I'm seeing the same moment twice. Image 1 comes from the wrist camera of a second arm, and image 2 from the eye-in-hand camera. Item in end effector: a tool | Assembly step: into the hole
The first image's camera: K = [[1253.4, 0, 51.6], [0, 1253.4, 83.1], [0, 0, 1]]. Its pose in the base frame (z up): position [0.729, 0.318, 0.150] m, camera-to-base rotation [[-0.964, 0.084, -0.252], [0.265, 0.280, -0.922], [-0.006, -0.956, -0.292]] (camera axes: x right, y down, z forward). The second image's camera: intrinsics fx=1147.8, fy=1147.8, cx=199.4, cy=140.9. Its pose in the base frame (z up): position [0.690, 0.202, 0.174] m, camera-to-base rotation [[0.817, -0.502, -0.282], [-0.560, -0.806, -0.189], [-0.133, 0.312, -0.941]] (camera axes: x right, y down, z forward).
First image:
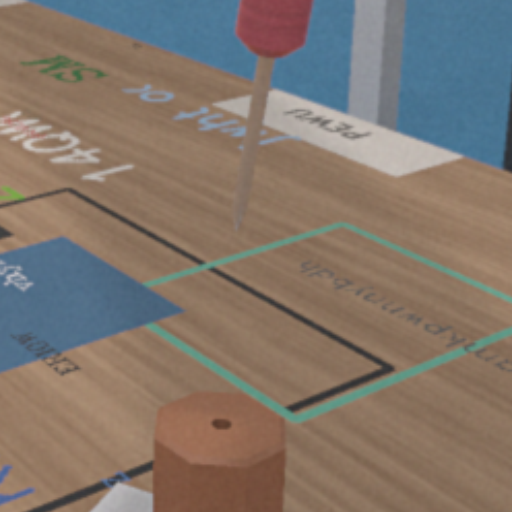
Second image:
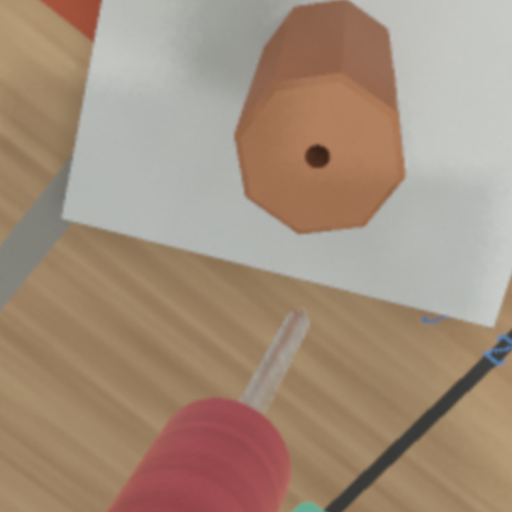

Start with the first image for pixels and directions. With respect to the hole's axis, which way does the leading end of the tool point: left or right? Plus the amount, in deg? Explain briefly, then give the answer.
Leading end at [236, 229]
30 mm back along its center line: [269, 39]
If it were straight, that would be at [243, 28]
The difference has a component of 25.9 px right
At about 7.47 px/mm, that's 25.9 / 7.47 = 3.5 mm
Its tail end leans asin(3.5 / 30) = 7° that way, so its leading end points left
Answer: left, 7 degrees
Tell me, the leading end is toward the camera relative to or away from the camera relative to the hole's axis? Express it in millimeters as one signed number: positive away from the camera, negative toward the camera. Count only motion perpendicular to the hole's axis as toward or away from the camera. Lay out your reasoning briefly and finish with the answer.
The first image: leading end at [236, 229], hole at [221, 424]
The second image: leading end at [303, 310], hole at [317, 156]
Let g be the gap along the axis, d the offset away from the first image's camera, and s the offset to the right in the first image
s ≈ 1.0 mm
In the first image it looks 27.2 mm out along the axis: 0.85 g + 0.53 d = 27.2
In the second image it looks 14.4 mm out along the axis: 0.33 g + 0.91 d + 0.24 s = 14.4
Solving: g = 28.8 mm, d = 5.1 mm
Answer: 5.1
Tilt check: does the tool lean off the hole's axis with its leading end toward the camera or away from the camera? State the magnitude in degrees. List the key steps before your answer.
If it were straight, the tool would be seen about 67° from end-on
It's seen about 59° from end-on
Its tail end leans 67 - 59 = 8° toward the camera, so its leading end points away from the camera
Answer: away, 8 degrees
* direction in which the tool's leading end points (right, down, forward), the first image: [-0.09, 0.90, 0.43]
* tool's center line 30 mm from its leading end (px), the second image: [224, 459]
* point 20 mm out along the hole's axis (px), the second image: [310, 222]
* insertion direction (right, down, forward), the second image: [0.13, -0.31, 0.94]
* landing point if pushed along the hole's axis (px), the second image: [315, 199]
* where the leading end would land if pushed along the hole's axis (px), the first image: [229, 405]
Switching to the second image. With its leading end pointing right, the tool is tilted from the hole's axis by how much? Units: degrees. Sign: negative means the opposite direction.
8
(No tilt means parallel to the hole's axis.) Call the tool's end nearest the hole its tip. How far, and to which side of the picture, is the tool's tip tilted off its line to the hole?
8° to the right
